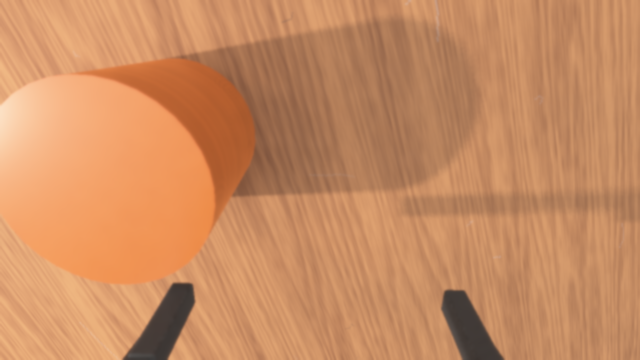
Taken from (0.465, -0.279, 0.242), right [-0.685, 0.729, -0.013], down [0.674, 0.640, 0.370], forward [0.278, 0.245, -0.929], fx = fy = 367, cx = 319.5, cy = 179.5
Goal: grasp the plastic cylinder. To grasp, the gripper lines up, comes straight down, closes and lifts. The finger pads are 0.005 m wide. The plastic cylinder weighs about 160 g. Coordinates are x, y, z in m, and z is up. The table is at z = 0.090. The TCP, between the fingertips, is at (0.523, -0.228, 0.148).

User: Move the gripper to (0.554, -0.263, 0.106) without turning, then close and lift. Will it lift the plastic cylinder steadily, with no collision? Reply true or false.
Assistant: false

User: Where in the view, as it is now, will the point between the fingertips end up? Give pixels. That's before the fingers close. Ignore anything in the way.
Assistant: (206, 227)

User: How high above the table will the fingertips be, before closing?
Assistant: 0.016 m
